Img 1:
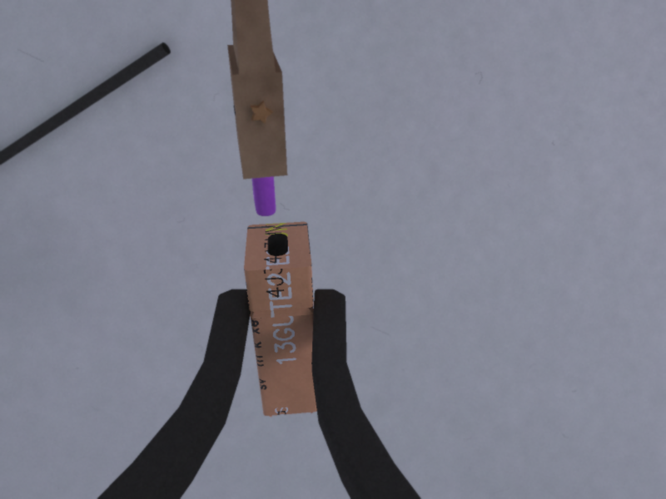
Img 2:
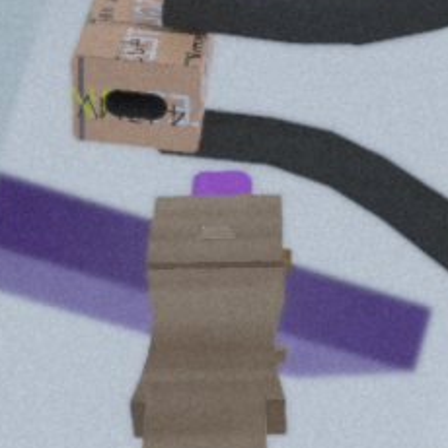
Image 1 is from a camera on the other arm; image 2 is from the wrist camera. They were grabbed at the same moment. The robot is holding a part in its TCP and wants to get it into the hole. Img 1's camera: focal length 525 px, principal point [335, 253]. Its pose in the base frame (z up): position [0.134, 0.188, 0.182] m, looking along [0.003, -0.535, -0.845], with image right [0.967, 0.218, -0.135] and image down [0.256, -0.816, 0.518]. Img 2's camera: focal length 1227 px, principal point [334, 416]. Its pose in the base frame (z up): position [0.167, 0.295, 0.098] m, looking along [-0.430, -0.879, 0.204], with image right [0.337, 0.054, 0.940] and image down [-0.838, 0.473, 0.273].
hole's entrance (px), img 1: [277, 244]
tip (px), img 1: [264, 204]
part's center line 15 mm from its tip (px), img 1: [257, 113]
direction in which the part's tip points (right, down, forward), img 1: [-0.01, 0.82, 0.58]
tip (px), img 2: [222, 180]
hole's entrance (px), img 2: [135, 105]
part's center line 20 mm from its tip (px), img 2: [217, 271]
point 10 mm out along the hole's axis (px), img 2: [126, 142]
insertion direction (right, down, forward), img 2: [0.00, -0.66, 0.75]
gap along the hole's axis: 15 mm
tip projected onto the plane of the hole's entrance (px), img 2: [229, 121]
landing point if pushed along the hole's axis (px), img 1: [272, 282]
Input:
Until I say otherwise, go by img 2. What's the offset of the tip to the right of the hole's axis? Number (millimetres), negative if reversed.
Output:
13
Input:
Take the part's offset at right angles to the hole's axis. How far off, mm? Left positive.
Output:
-13 mm
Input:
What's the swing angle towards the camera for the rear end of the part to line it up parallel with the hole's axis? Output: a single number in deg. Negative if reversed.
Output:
-1
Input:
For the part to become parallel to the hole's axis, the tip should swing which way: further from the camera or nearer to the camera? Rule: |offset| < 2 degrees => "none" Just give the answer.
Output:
none
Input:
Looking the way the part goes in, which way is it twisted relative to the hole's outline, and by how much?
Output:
Counterclockwise, 6°
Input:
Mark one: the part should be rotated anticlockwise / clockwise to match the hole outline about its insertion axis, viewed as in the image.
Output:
clockwise
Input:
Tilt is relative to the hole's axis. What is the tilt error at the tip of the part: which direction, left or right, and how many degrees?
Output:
Left, 2°
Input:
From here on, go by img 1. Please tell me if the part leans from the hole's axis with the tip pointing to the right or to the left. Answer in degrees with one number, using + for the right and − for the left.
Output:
-1
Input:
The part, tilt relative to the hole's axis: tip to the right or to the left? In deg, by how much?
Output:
1 degree left
